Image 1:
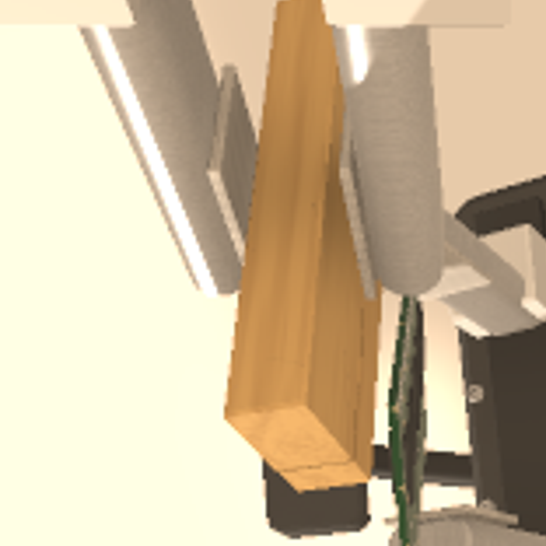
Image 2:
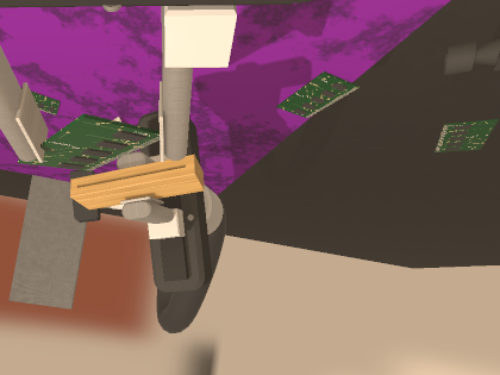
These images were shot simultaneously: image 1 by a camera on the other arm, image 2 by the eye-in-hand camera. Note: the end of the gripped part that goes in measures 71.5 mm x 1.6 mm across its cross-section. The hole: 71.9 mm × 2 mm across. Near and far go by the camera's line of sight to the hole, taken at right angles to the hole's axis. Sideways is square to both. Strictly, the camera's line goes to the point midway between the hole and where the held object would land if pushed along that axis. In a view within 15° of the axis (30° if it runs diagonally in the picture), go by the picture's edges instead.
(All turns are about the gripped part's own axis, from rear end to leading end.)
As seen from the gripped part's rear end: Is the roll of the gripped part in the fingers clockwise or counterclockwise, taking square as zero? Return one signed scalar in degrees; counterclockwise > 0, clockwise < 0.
6
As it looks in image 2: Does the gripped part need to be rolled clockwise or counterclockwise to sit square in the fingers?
clockwise
